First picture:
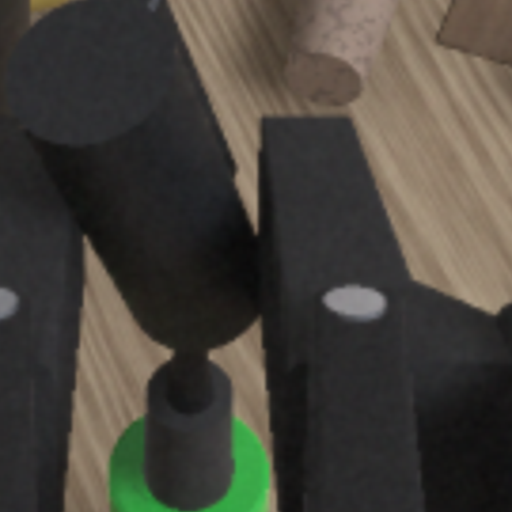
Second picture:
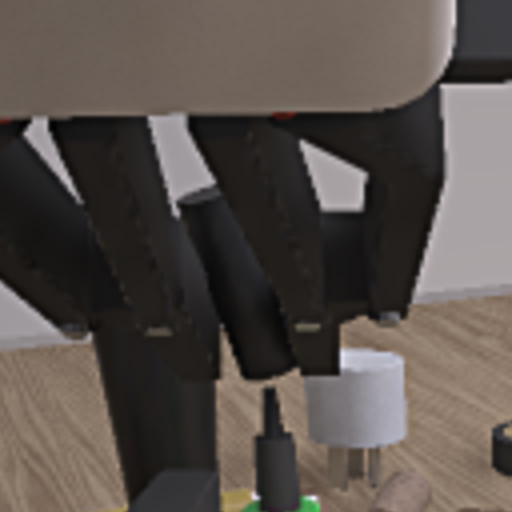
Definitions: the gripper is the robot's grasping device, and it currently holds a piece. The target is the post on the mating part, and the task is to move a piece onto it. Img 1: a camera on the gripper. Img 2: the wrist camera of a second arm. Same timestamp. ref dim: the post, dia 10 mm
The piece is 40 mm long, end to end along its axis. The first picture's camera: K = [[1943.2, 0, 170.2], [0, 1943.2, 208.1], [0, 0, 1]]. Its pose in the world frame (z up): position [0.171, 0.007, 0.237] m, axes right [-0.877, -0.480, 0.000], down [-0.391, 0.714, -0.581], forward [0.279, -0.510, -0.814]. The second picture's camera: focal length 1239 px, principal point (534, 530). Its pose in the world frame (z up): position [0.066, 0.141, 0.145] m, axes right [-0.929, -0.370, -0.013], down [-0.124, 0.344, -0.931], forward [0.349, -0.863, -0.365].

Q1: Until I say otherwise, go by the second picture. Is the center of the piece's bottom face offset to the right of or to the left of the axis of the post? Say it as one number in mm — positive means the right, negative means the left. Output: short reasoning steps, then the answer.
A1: Leading end at (273, 368), post at (269, 387)
Gap along the axis ≈ 3.3 mm
Pushed straight on, it lands at (274, 383)
Its miss has a component of 5.7 px to the right
Scale that way ≈ 4.65 px/mm
Offset = 5.7 / 4.65 = 1.2 mm
Final answer: 1.2

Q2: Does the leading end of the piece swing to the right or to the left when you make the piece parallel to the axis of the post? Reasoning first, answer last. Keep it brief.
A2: Leading end at (273, 368)
30 mm back along its center line: (224, 237)
If it were straight, that would be at (260, 229)
The difference has a component of 35.8 px to the left
At about 4.88 px/mm, that's 35.8 / 4.88 = 7.3 mm
Its rear end leans asin(7.3 / 30) = 14° that way, so its leading end points to the right
Final answer: left

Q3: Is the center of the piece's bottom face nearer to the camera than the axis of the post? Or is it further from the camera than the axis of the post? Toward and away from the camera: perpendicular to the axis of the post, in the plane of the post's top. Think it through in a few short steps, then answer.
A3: The second picture: leading end at (273, 368), post at (269, 387)
The first picture: leading end at (200, 287), post at (190, 335)
Let g be the gap along the axis, d the offset away from the second picture's camera, and s the offset to the right in the second picture
s ≈ 1.2 mm
In the second picture it looks 4.1 mm out along the axis: 0.97 g + 0.25 d = 4.1
In the first picture it looks 4.7 mm out along the axis: 0.53 g + 0.84 d + 0.1 s = 4.7
Solving: g = 3.4 mm, d = 3.3 mm
Final answer: further

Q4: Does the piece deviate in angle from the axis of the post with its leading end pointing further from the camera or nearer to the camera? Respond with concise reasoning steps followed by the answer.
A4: If it were straight, the piece would be seen about 76° from end-on
It's seen about 72° from end-on
Its rear end leans 76 - 72 = 4° nearer to the camera, so its leading end points further from the camera
Final answer: further

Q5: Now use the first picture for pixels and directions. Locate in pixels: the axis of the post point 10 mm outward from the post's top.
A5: (191, 279)

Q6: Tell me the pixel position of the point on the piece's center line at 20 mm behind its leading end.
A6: (149, 187)

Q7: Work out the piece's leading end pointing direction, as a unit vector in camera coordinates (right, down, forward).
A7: [0.24, 0.47, 0.85]

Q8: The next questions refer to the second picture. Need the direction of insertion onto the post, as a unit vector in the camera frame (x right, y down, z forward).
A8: [0.01, 0.93, 0.37]

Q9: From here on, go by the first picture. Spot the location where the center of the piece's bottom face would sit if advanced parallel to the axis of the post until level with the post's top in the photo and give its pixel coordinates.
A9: (199, 305)
